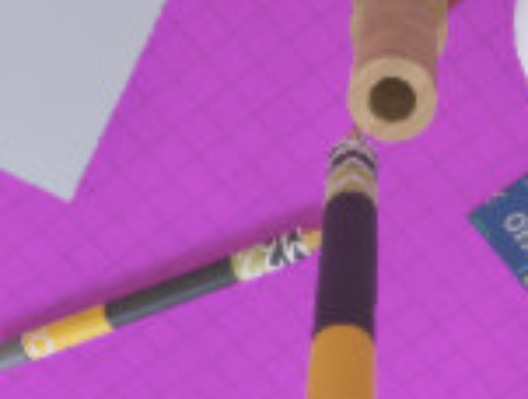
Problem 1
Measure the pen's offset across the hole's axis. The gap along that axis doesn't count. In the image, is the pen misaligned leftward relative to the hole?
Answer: Yes
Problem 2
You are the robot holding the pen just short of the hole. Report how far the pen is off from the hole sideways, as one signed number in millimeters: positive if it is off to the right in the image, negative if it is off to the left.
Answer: -5.7 mm
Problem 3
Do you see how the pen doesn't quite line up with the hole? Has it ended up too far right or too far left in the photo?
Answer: It's ended up too far left.
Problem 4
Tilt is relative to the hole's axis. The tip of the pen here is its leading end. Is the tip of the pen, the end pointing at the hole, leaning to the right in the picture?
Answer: No
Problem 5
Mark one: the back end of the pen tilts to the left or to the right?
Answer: right
